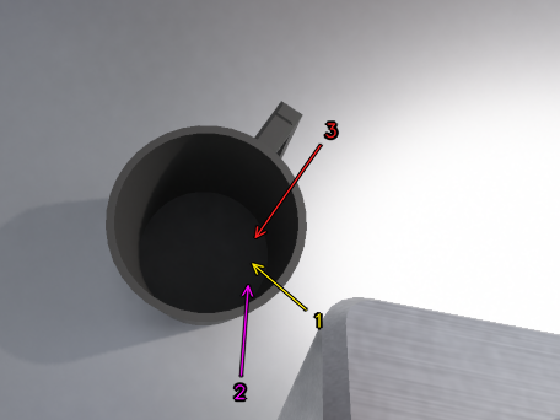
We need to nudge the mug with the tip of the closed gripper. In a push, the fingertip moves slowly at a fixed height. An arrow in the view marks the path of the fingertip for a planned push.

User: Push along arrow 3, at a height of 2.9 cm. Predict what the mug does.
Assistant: It slides, and turns clockwise by about 20° (seen from above).

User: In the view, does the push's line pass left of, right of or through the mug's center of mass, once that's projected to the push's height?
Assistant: Right of it

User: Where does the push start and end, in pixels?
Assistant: From (320, 145) to (255, 237)
